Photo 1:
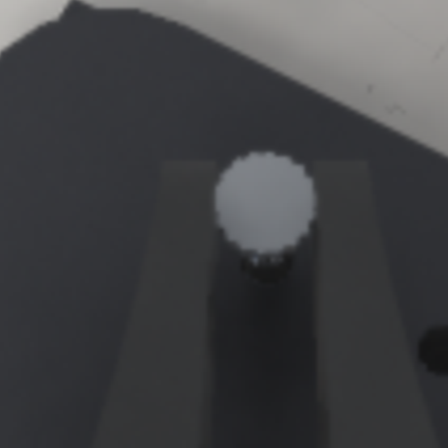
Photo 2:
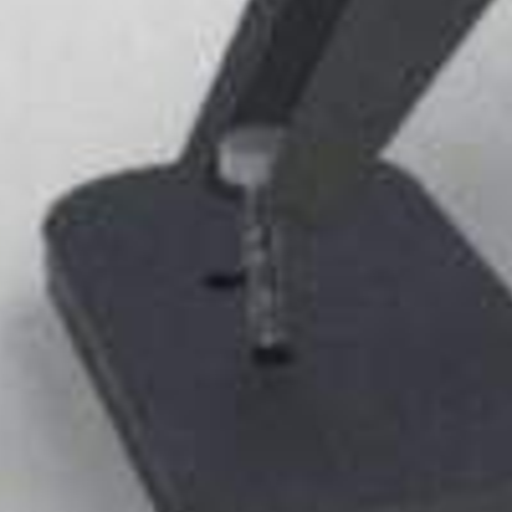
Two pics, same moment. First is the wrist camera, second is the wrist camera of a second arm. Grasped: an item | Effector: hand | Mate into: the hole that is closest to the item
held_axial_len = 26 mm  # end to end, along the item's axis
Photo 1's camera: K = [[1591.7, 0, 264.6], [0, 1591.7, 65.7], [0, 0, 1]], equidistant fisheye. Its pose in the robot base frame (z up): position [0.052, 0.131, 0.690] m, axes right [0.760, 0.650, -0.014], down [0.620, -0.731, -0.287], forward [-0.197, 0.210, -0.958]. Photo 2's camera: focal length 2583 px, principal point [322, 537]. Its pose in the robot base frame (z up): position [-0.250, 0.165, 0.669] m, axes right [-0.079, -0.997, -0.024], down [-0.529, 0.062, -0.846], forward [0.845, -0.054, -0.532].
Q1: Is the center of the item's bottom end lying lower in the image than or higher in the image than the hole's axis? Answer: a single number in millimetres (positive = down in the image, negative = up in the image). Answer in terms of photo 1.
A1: -0.5

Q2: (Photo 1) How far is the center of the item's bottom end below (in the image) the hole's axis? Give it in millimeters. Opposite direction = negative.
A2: -0.5

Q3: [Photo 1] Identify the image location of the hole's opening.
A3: [266, 258]

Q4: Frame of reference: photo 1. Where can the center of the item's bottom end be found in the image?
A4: [266, 249]

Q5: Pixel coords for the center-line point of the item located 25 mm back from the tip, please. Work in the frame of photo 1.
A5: [265, 203]

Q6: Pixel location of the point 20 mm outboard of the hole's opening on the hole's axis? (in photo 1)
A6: [264, 223]

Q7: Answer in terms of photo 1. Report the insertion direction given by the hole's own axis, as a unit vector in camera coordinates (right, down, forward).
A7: [0.01, 0.29, 0.96]

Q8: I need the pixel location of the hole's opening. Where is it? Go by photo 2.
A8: [271, 354]

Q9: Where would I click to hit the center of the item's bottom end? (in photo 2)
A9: [267, 336]

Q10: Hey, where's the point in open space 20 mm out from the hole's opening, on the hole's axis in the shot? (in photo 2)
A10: [266, 206]

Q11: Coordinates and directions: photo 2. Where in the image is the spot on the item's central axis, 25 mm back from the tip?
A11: [260, 147]

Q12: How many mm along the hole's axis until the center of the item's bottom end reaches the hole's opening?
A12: 2.8 mm

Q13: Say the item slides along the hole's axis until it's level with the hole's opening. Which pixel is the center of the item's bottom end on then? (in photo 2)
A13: [268, 356]

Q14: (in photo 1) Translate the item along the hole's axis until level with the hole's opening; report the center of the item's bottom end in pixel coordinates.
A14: [267, 253]

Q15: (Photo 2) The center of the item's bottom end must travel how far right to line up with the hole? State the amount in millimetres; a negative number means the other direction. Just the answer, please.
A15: 0.4
